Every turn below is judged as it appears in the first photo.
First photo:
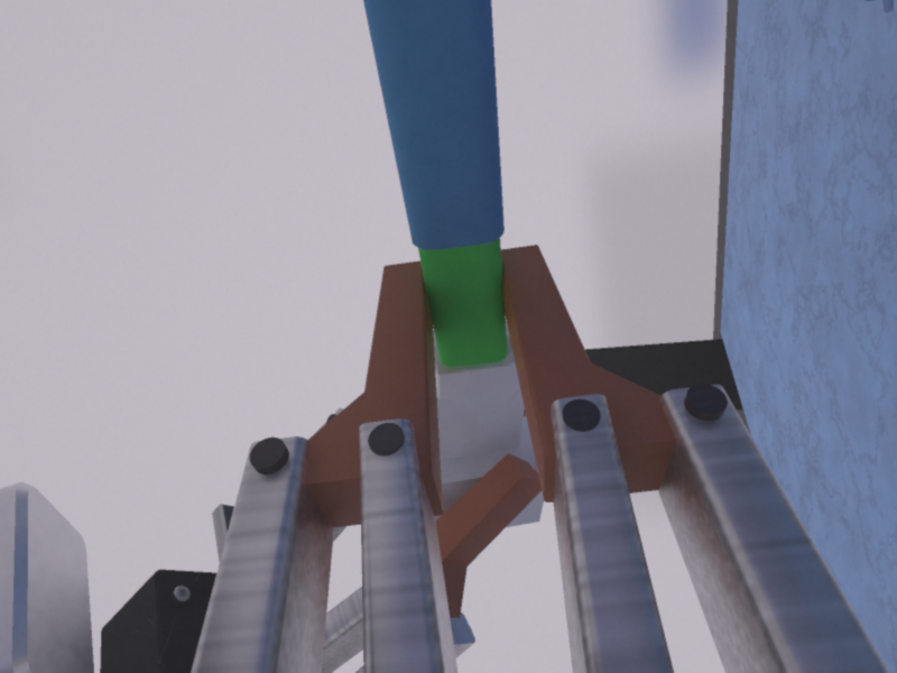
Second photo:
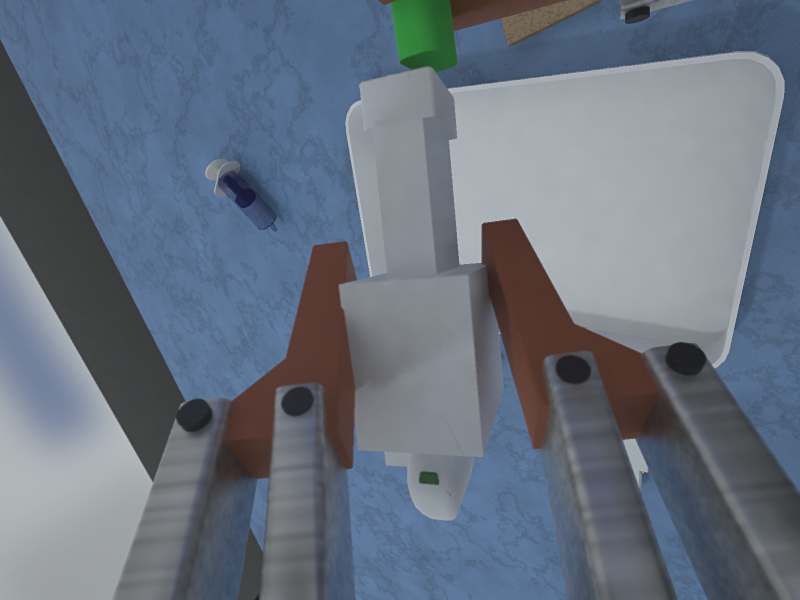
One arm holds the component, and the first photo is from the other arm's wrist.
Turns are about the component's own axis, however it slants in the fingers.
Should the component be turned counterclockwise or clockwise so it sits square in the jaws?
counterclockwise
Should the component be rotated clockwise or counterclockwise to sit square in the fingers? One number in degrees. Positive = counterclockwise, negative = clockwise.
16
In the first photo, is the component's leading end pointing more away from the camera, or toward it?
toward
